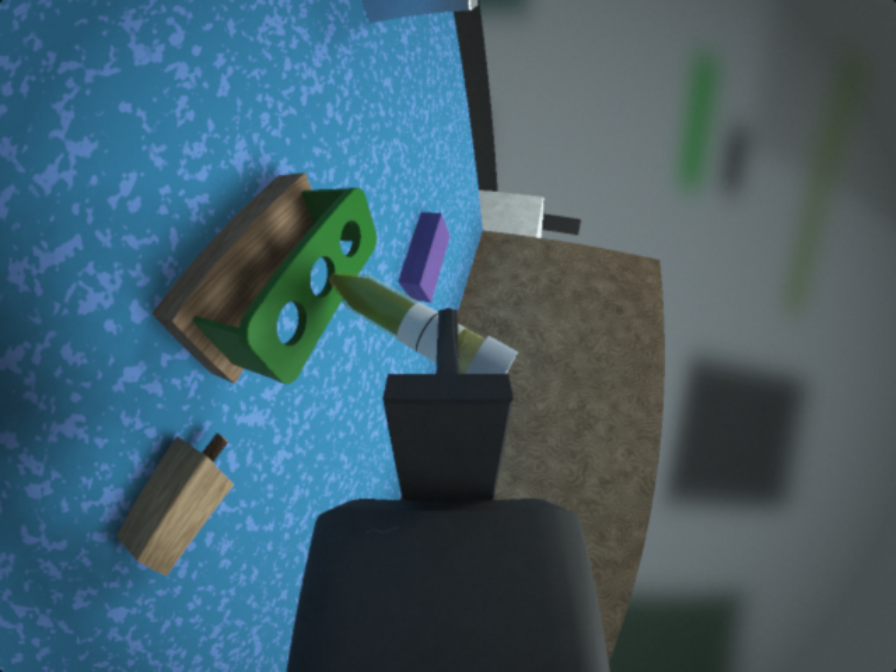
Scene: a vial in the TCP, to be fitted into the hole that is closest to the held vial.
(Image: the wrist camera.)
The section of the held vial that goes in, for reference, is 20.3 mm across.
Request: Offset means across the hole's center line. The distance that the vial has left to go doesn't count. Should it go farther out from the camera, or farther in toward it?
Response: Farther in toward the camera, 5.3 mm.

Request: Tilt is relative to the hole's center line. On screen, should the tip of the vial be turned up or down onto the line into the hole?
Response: down

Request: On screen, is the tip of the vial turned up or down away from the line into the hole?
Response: up
